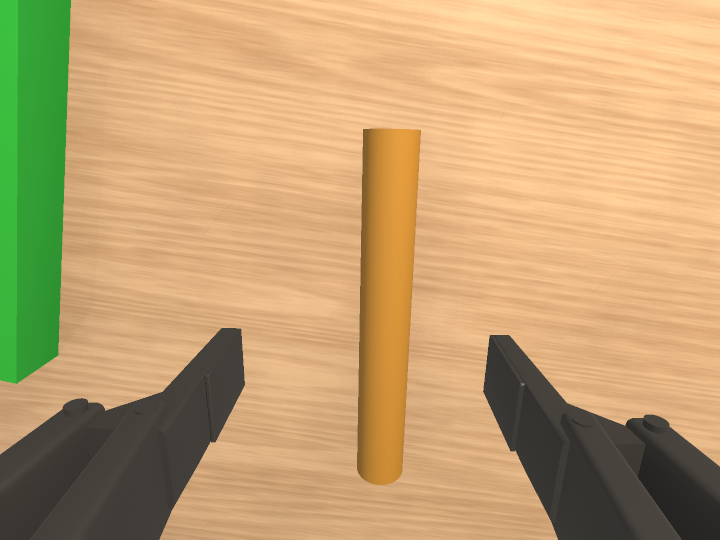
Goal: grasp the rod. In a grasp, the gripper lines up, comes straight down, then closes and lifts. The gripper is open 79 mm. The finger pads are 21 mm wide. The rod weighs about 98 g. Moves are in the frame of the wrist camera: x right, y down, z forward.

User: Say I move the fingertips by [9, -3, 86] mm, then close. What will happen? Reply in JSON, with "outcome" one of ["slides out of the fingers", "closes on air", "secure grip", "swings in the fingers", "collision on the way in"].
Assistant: {"outcome": "secure grip"}

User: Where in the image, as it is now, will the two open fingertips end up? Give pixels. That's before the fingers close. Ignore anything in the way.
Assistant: [305, 318] and [455, 322]

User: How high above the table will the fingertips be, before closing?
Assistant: 15 mm

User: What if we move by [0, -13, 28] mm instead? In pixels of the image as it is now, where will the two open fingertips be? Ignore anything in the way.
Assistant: [262, 308] and [464, 313]

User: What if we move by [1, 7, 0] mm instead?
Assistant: [247, 378] and [490, 385]
